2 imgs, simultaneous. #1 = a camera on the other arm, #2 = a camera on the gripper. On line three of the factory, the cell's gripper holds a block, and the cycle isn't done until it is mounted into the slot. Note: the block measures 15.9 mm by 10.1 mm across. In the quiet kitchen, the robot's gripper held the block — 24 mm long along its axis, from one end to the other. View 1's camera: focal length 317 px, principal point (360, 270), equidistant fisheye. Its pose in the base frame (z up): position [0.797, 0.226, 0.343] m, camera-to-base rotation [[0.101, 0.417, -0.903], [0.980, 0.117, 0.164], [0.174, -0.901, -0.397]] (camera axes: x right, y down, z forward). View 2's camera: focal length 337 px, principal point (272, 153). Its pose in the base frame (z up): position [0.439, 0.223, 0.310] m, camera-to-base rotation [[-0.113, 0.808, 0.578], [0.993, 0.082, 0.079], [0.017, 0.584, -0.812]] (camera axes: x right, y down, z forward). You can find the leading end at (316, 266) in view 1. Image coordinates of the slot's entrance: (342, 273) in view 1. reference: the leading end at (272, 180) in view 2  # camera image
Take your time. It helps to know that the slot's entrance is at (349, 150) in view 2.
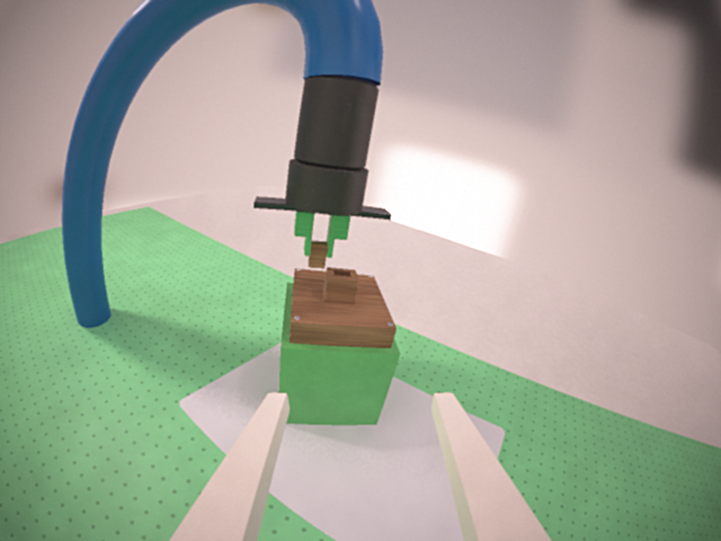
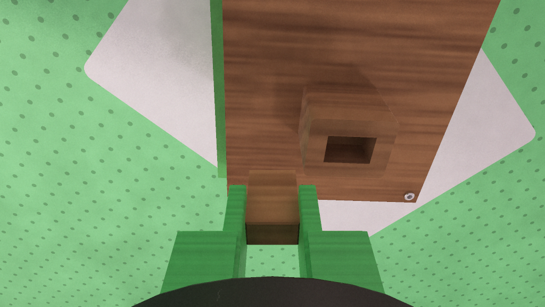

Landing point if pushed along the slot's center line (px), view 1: (315, 274)
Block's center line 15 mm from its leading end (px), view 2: (272, 211)
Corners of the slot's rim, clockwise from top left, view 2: (328, 135), (376, 137), (369, 163), (323, 162)
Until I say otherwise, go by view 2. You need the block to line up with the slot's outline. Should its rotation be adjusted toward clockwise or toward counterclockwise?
It should be adjusted toward clockwise.
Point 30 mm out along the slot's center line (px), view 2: (370, 209)
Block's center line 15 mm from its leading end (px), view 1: (317, 251)
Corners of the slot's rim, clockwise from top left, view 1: (333, 270), (350, 271), (351, 276), (334, 275)
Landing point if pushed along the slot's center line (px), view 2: (272, 164)
